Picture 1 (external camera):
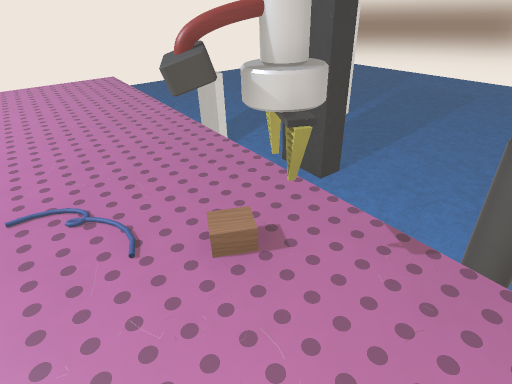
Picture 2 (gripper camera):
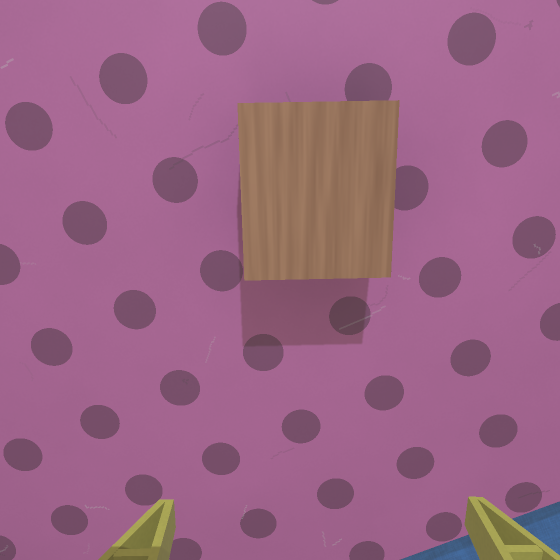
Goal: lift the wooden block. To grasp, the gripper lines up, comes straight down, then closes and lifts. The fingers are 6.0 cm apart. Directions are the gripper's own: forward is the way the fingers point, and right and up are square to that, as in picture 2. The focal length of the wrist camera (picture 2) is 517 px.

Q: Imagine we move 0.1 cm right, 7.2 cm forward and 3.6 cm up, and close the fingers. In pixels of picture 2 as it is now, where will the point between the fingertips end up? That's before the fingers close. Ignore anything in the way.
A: (305, 255)

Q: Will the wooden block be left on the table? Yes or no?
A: No
